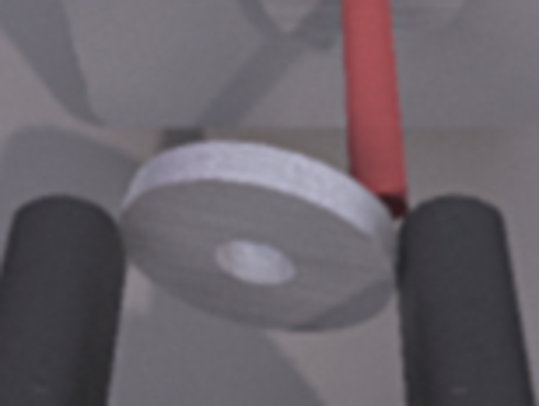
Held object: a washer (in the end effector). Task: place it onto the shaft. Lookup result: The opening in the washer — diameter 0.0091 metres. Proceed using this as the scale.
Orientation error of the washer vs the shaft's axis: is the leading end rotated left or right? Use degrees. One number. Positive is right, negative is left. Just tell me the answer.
11

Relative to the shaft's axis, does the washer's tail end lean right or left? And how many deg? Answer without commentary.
11° left

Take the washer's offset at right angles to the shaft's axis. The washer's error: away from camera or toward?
Toward the camera.

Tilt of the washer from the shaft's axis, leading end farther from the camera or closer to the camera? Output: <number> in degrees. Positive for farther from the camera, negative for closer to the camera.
1
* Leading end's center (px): (264,225)
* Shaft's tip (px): (379,209)
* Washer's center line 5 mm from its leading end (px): (254,262)
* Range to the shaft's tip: 11.5 cm
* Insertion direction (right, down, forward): [0.00, -0.73, 0.68]
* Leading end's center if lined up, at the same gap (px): (380,232)
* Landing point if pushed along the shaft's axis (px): (264,202)
